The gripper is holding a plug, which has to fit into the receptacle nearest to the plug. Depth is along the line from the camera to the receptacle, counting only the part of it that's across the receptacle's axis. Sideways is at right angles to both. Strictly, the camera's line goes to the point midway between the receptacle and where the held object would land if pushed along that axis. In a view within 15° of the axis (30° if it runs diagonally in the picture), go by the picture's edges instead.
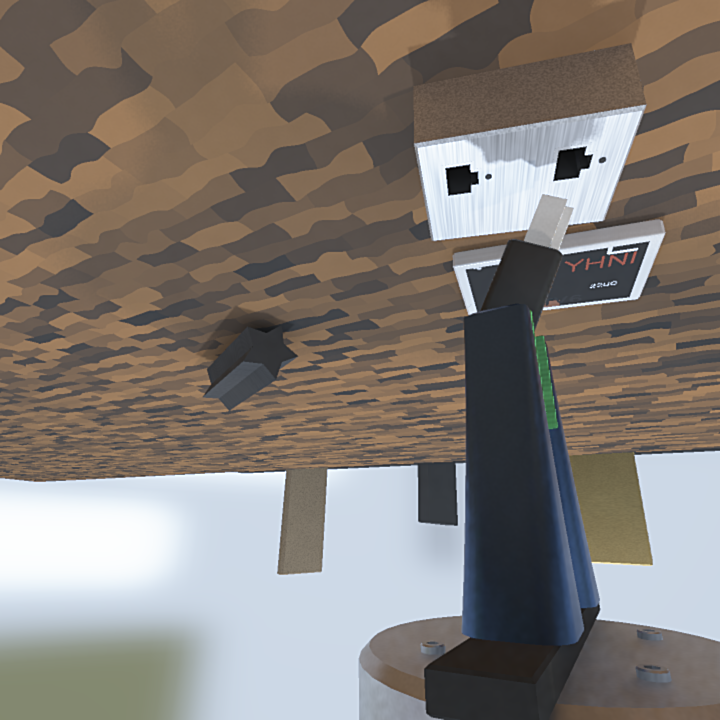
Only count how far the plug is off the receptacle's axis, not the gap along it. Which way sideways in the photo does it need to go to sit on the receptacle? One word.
right
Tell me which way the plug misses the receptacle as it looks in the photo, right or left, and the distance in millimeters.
Left, 6 millimeters
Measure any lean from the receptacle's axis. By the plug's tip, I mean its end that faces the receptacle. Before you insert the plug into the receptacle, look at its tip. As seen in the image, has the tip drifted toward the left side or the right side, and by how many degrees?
The right side, 25 degrees
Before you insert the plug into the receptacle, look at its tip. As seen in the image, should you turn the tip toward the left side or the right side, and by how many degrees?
The left side, 25 degrees
